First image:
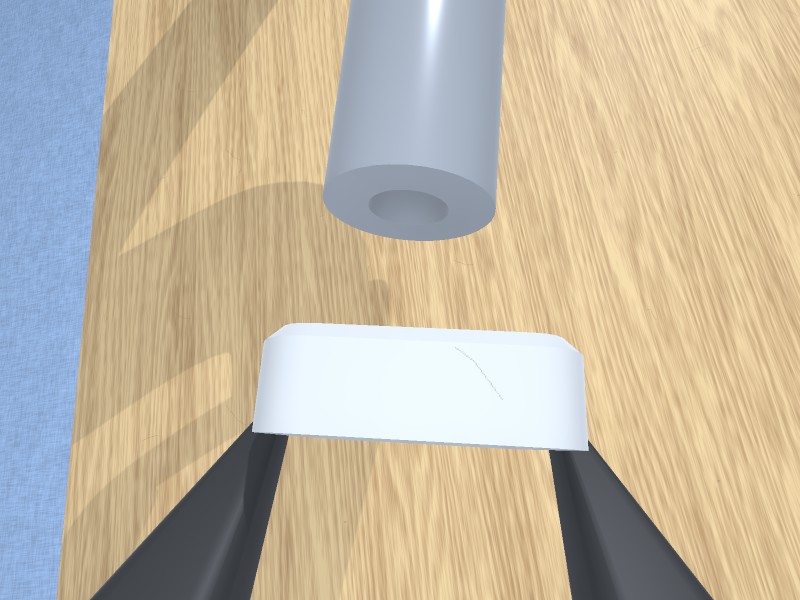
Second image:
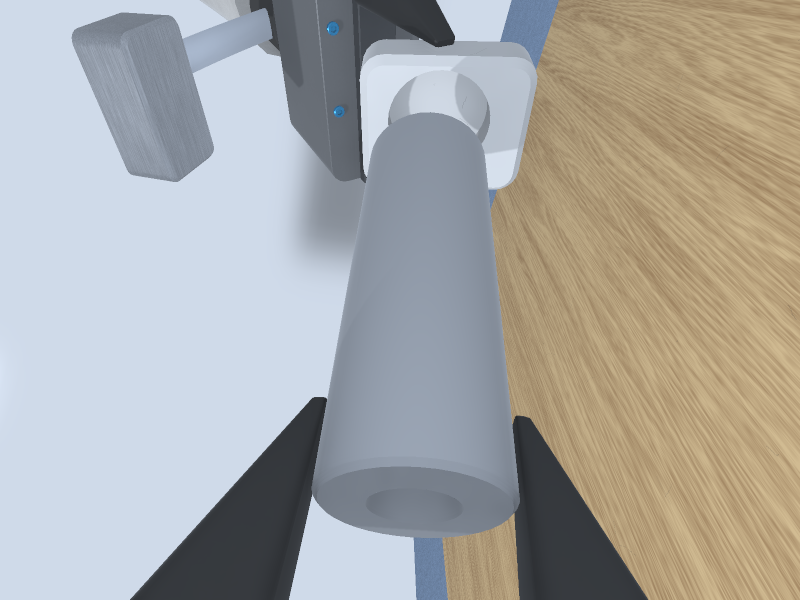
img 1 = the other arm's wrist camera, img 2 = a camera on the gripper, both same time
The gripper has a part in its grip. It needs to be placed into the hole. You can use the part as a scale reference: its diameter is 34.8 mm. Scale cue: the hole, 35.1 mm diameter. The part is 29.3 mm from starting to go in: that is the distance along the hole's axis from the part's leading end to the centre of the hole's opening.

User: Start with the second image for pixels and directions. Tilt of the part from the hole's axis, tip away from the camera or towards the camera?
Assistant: Towards
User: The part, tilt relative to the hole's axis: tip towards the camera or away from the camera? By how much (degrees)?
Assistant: 2° towards
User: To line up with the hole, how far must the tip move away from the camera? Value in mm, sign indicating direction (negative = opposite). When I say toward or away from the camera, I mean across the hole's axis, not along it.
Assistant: 0.7
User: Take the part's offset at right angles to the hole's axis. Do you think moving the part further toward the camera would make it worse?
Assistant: Yes
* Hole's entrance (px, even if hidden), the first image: (402, 356)
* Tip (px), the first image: (408, 208)
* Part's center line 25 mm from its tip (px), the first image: (418, 102)
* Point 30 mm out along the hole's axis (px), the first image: (410, 215)
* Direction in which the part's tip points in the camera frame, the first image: [-0.09, 0.96, -0.25]
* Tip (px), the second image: (427, 166)
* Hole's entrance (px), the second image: (438, 122)
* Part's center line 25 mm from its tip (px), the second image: (425, 219)
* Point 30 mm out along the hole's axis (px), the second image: (441, 168)
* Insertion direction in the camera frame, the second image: [0.03, -0.72, 0.70]
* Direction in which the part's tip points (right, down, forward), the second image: [0.06, -0.74, 0.67]
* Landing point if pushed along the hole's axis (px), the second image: (425, 121)
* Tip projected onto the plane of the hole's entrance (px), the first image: (400, 351)
